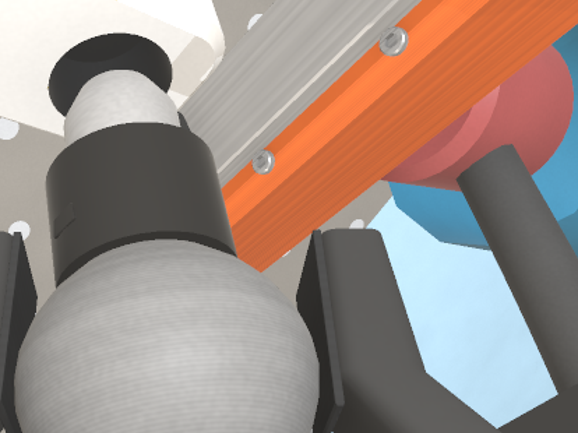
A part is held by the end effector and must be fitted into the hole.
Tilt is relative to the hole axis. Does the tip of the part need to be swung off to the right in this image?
No.
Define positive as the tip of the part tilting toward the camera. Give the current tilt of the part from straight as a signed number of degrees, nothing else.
2
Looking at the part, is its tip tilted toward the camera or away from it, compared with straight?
toward
